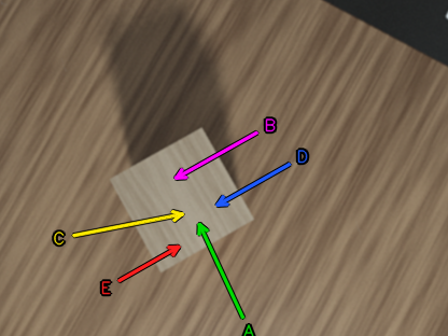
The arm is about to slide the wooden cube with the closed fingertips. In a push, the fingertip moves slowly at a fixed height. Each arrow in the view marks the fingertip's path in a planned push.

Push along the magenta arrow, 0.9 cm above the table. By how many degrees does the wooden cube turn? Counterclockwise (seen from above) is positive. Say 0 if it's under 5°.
37

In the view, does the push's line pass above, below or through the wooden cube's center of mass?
Above it

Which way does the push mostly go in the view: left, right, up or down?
left

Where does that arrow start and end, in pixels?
From (256, 132) to (176, 177)
